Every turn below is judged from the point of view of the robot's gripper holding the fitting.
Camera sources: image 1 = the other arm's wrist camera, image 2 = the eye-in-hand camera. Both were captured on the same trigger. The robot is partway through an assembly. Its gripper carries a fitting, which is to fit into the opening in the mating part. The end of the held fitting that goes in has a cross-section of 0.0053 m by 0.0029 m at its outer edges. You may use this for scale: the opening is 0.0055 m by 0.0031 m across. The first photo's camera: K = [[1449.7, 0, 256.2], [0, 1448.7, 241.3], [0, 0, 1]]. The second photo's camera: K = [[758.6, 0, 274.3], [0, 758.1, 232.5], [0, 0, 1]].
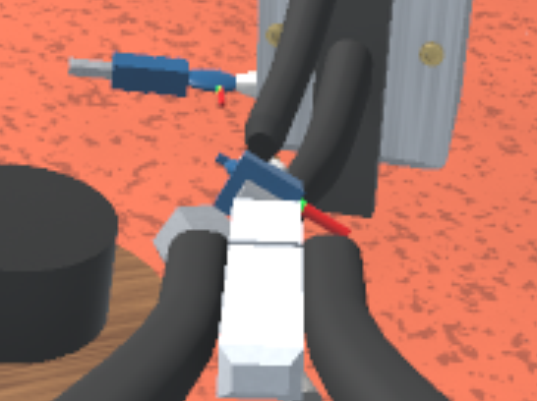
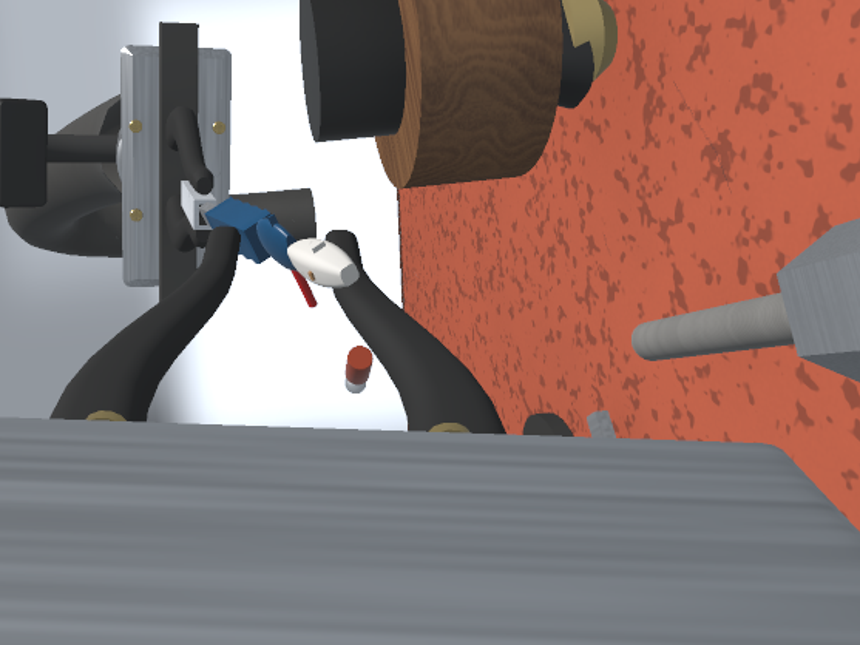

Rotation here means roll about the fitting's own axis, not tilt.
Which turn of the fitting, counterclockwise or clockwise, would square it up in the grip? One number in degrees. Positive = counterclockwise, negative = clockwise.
-29

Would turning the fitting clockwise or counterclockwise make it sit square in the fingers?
Clockwise
